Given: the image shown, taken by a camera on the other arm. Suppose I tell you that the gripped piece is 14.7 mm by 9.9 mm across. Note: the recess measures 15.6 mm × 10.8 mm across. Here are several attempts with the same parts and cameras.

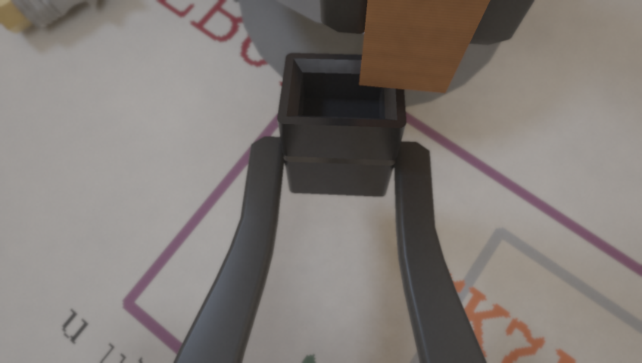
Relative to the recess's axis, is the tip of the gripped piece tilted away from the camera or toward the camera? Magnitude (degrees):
10 degrees away

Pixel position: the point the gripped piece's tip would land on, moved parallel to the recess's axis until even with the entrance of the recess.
[400, 79]

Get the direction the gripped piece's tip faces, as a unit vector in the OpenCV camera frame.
[0.04, 0.33, 0.94]

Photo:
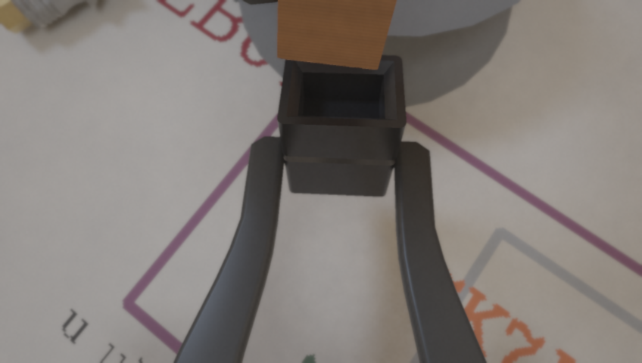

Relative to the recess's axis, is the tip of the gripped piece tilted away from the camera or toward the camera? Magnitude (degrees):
5 degrees toward

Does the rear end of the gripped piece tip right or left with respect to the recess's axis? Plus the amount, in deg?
6 degrees right

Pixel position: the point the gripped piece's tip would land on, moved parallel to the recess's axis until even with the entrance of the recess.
[328, 97]

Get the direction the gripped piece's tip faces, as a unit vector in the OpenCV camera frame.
[-0.10, 0.56, 0.82]

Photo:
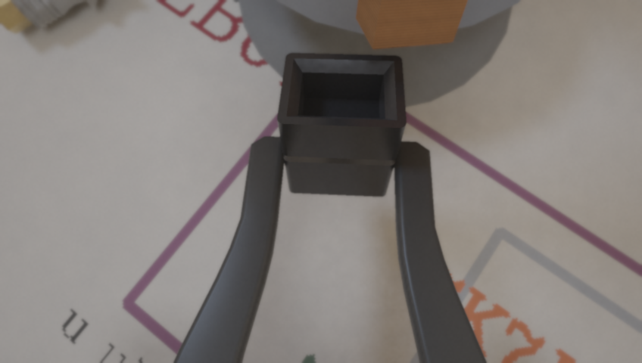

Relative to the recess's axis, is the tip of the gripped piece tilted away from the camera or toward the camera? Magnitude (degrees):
9 degrees toward

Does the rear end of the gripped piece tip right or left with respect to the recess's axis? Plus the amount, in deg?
2 degrees right

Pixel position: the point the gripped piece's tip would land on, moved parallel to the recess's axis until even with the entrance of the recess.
[397, 57]

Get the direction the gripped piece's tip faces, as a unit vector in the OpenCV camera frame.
[-0.05, 0.62, 0.78]

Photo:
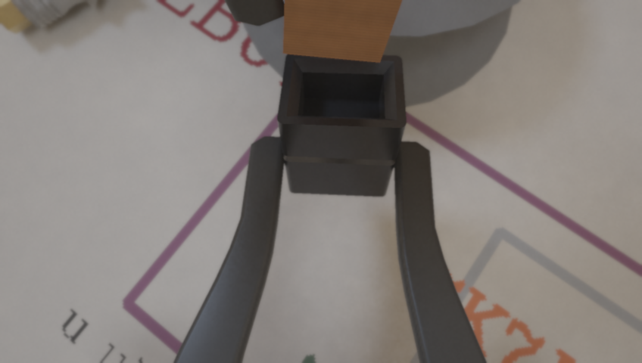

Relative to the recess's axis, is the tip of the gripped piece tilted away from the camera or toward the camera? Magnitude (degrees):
5 degrees away

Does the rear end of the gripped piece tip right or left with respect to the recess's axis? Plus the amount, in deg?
7 degrees right

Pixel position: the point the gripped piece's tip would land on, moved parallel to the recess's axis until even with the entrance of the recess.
[330, 87]

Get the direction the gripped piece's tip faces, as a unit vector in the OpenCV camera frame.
[-0.10, 0.40, 0.91]
